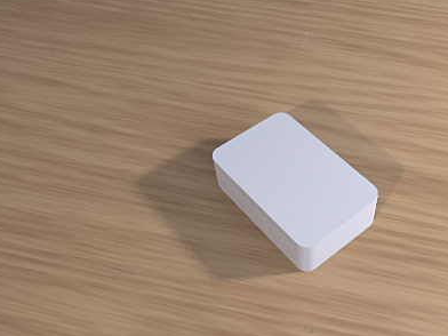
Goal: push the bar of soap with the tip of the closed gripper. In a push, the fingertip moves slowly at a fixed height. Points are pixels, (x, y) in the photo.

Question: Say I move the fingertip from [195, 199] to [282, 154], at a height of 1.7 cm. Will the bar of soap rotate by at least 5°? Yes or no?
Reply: Yes
